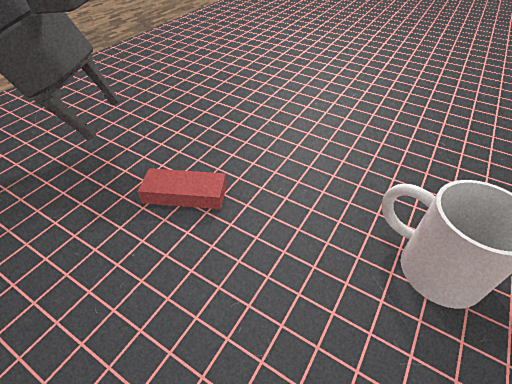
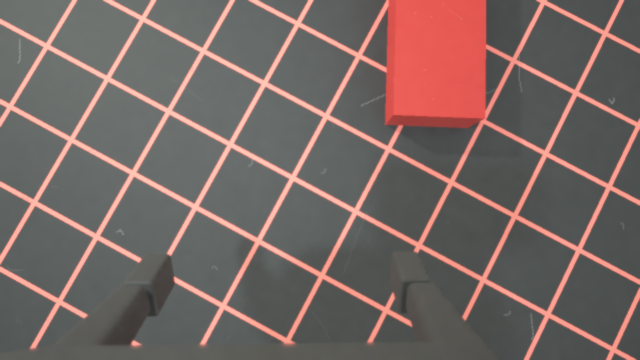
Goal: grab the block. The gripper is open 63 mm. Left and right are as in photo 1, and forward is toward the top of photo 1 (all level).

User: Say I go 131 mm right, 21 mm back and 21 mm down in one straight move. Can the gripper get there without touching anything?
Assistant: Yes.
